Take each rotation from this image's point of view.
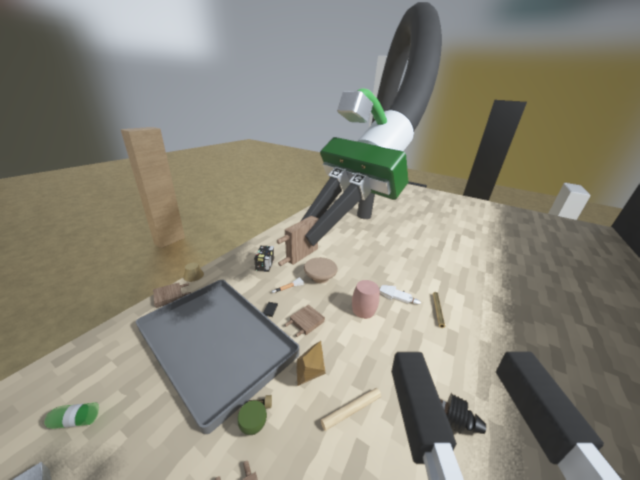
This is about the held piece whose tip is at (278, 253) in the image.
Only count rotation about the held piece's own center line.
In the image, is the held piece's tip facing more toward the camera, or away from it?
toward
